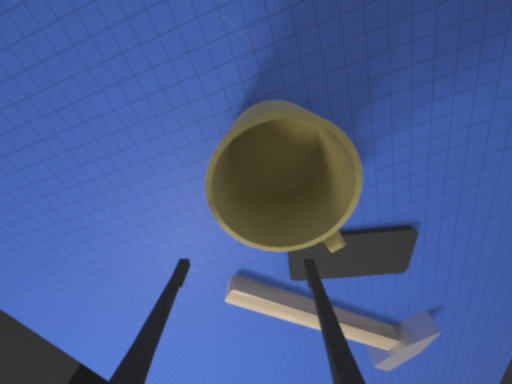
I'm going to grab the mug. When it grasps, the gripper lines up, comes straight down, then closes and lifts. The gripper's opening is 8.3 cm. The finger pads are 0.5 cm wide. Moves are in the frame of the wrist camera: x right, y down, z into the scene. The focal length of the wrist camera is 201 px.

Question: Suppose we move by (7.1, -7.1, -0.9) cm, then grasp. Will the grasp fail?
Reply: No

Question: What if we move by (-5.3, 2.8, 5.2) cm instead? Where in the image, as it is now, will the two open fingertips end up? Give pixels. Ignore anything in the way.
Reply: (153, 271) and (236, 272)

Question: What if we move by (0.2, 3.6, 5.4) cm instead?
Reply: (209, 279) and (293, 279)

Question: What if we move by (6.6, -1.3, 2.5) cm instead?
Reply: (276, 237) and (373, 237)

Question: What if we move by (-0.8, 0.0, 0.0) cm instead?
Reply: (179, 261) and (292, 262)

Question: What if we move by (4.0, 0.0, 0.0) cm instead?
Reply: (244, 261) and (357, 262)

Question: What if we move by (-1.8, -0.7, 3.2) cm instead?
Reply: (181, 241) and (274, 241)

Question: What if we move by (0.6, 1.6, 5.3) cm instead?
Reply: (213, 259) and (296, 259)

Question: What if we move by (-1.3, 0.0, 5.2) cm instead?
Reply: (194, 243) and (277, 243)
